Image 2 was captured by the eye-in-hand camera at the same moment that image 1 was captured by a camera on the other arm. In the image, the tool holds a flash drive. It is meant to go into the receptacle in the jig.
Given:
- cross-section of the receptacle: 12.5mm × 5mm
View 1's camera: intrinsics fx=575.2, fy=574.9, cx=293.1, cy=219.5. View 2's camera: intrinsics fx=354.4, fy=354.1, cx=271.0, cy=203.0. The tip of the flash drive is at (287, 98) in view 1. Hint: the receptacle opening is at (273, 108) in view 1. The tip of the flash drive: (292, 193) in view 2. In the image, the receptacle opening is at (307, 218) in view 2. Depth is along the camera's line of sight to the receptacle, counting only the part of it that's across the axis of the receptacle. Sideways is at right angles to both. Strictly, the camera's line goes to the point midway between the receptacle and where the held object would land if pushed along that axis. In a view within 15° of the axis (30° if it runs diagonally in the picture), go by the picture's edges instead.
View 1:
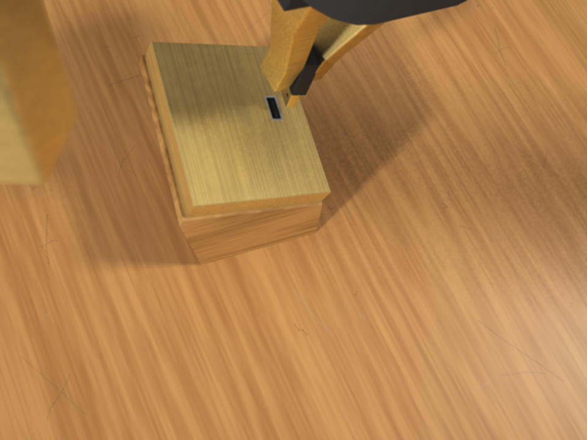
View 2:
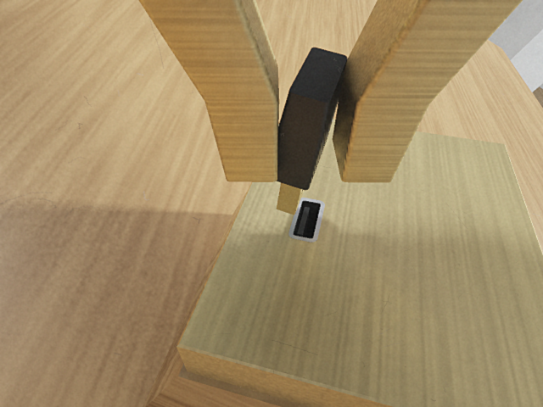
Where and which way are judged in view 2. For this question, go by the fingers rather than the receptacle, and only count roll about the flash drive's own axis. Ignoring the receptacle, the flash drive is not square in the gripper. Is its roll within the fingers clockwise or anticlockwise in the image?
Clockwise
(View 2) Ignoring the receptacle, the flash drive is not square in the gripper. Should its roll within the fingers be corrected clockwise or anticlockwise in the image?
Anticlockwise
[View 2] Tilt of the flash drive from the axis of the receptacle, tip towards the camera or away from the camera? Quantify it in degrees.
away, 7°
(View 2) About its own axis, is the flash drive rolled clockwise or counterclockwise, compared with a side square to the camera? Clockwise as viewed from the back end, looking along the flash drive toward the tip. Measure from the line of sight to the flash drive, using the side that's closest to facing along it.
clockwise
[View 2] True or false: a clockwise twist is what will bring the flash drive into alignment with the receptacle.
False
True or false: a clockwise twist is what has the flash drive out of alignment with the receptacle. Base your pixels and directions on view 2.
True
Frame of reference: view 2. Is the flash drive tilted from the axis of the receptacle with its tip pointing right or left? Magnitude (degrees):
left, 6°
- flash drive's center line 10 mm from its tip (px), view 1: (292, 84)
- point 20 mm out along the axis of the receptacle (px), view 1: (290, 85)
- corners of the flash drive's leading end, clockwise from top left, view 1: (279, 88), (288, 88), (294, 107), (285, 107)
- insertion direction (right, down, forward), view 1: [-0.43, 0.38, 0.82]
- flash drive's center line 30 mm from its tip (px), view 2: (317, 83)
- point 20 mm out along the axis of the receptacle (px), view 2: (315, 154)
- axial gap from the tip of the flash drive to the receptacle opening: 8.2 mm
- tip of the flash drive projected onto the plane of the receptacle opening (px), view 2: (291, 217)
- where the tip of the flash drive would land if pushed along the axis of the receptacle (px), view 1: (280, 106)
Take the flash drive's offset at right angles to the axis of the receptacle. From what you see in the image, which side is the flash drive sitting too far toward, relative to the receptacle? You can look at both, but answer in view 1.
The right
